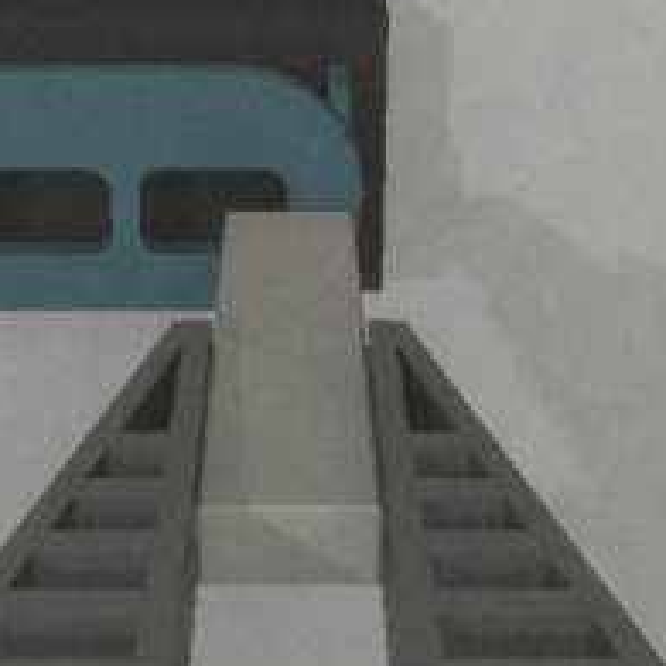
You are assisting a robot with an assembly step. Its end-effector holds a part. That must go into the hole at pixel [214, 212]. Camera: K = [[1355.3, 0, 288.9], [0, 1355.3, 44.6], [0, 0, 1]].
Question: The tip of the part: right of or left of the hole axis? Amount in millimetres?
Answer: Right, 10.7 mm

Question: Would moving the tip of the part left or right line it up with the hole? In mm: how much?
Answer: Left, 10.7 mm

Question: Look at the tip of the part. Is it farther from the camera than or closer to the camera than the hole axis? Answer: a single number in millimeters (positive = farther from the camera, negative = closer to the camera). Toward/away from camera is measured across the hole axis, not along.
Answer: -6.1

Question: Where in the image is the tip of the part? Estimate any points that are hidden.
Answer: (289, 240)

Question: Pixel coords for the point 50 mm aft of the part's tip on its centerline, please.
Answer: (289, 471)

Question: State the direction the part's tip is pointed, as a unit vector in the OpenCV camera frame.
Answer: [0.00, -0.31, 0.95]

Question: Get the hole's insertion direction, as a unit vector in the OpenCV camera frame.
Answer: [0.00, -0.32, 0.95]

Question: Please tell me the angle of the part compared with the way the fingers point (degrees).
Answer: 0°

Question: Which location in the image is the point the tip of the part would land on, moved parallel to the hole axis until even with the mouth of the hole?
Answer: (289, 178)

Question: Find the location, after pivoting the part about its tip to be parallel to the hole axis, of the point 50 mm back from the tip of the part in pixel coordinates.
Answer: (288, 474)

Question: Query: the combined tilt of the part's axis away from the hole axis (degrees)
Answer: 0°
